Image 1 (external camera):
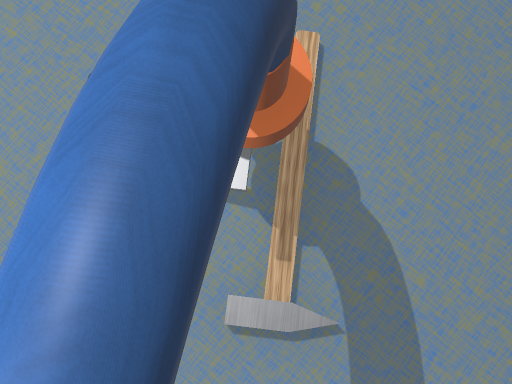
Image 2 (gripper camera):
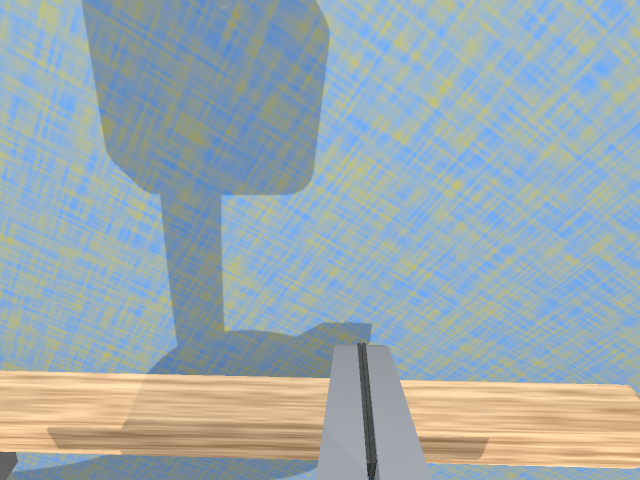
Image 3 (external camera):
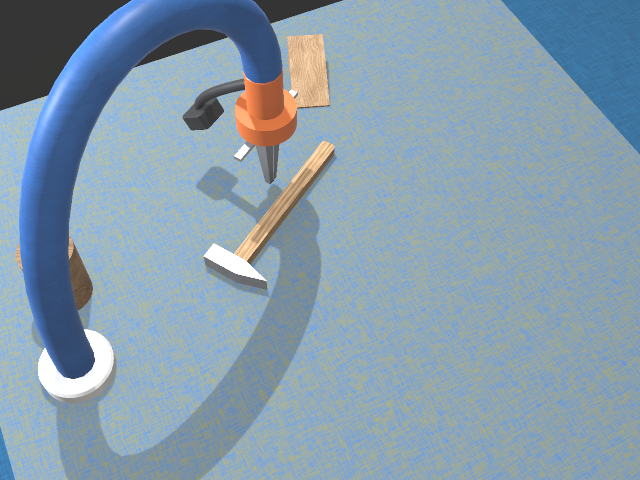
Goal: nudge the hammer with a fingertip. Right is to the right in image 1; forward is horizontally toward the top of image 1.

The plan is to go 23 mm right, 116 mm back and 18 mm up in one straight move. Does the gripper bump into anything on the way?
No.
